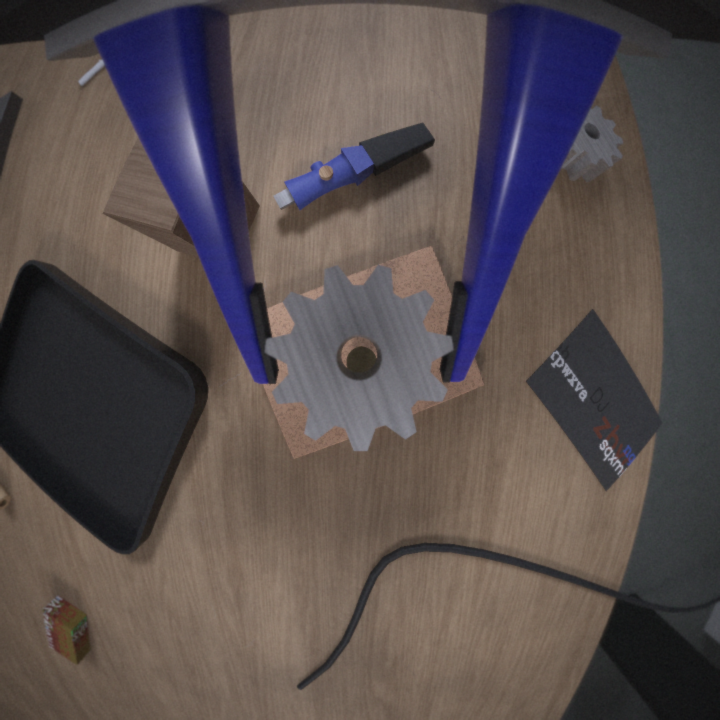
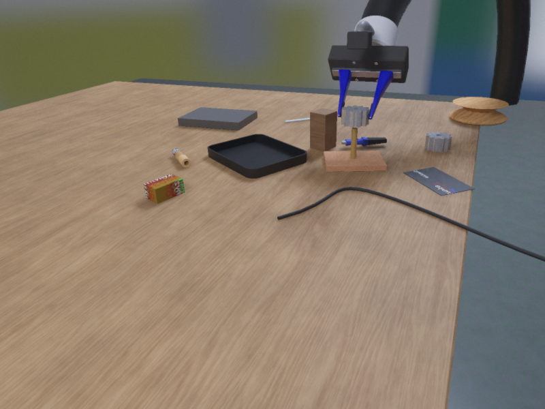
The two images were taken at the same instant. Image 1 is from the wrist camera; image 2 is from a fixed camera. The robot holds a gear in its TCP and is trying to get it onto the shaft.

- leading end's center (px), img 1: [359, 354]
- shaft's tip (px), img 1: [361, 362]
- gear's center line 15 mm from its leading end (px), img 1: [359, 356]
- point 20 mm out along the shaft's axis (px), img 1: [362, 365]
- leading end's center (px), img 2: [354, 123]
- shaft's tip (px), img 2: [354, 128]
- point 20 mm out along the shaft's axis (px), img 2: [355, 115]
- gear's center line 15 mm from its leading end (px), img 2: [355, 114]
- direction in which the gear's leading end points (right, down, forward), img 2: [0.04, 0.89, 0.45]
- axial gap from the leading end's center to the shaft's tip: 0.006 m
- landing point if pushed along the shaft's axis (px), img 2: [354, 127]
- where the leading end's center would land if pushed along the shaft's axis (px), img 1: [359, 354]
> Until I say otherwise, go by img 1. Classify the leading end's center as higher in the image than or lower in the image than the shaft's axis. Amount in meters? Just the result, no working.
higher, 0.002 m
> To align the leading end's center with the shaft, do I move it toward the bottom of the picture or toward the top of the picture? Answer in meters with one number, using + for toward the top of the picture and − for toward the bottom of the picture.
-0.002
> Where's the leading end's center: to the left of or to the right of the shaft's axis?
left
